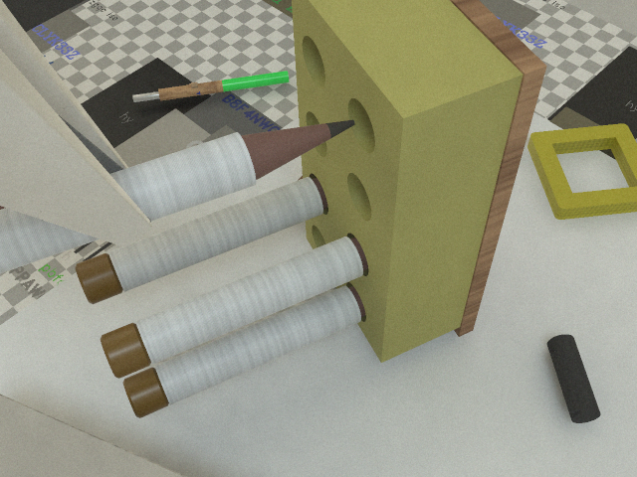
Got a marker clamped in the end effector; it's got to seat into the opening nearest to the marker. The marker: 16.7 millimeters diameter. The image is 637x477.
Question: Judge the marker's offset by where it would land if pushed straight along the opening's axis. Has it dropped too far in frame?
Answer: No

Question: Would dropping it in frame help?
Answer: Yes

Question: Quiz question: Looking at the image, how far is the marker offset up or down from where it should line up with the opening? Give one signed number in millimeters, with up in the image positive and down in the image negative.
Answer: +1.9 mm

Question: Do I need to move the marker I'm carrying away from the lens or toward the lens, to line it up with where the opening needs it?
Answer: I need to move it away from the lens.
